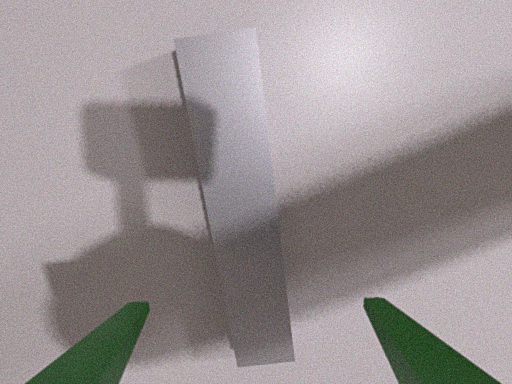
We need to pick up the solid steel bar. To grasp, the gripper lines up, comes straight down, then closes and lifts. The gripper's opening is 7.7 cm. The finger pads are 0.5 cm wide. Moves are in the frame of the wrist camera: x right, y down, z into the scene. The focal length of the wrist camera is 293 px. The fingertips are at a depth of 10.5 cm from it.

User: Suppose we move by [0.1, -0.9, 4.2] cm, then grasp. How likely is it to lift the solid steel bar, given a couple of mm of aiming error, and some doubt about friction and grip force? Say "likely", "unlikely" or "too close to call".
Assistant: too close to call
